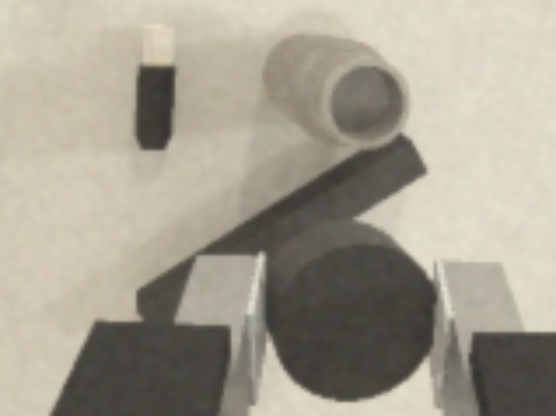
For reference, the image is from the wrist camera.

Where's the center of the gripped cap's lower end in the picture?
(339, 295)
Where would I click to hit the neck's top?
(367, 104)
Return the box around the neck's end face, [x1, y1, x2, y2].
[323, 59, 410, 147]
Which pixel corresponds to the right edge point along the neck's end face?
(409, 103)
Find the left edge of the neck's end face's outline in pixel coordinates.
(323, 104)
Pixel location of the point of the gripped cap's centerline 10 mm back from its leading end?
(350, 314)
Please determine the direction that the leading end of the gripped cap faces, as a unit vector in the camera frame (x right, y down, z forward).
[-0.19, -0.32, 0.93]
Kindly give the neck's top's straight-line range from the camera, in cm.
23.1 cm
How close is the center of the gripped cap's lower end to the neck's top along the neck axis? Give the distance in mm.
Hard to tell from this far: probably 68 to 92 mm. A closer look would settle it.
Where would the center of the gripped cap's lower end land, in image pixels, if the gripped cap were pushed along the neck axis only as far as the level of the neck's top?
(280, 204)
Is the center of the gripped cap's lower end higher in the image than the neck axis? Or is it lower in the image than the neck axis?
lower
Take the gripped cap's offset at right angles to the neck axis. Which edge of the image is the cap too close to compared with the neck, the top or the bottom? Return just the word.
bottom
